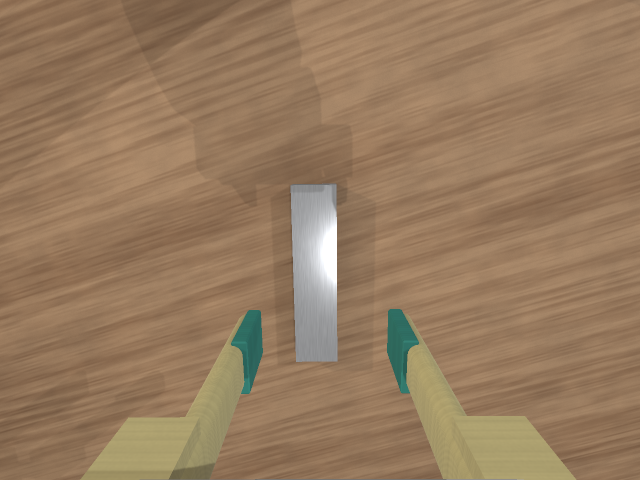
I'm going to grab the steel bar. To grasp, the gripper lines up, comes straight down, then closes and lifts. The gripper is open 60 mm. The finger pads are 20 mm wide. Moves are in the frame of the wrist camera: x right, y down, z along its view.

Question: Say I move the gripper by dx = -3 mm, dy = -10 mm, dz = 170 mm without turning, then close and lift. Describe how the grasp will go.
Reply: It's held firmly, and lifts cleanly.
